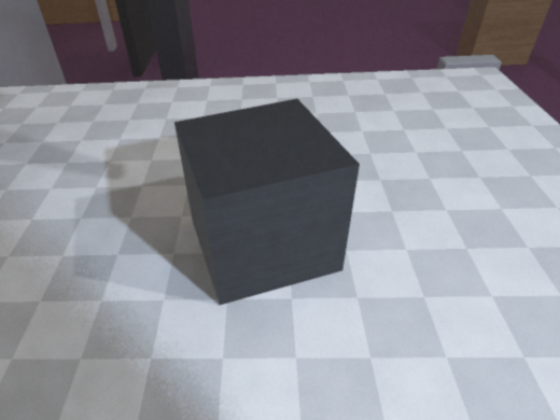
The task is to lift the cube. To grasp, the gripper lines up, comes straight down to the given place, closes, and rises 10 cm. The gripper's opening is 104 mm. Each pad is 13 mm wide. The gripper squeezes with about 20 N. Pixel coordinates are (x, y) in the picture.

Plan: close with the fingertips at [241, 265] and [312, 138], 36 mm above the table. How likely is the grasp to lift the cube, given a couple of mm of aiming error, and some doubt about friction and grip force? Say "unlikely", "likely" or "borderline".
borderline
